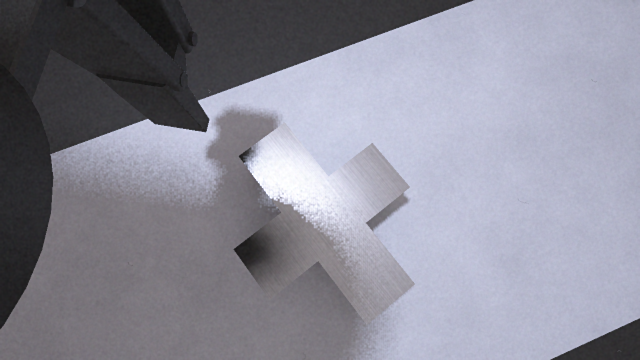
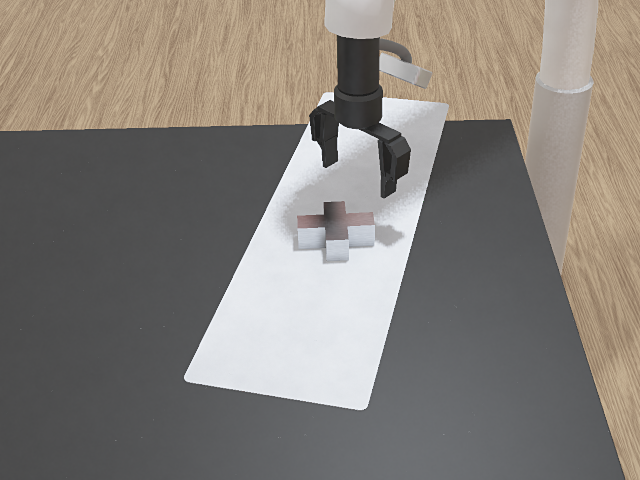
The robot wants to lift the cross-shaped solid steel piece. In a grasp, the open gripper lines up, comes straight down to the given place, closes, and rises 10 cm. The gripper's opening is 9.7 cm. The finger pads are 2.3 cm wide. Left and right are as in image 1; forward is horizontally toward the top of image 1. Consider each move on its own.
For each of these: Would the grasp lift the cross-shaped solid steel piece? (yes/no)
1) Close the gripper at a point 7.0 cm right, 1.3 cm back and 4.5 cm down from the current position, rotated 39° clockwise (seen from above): no
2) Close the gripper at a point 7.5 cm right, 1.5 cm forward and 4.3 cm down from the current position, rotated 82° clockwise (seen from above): yes
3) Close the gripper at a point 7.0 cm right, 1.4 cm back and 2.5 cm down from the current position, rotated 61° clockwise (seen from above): no
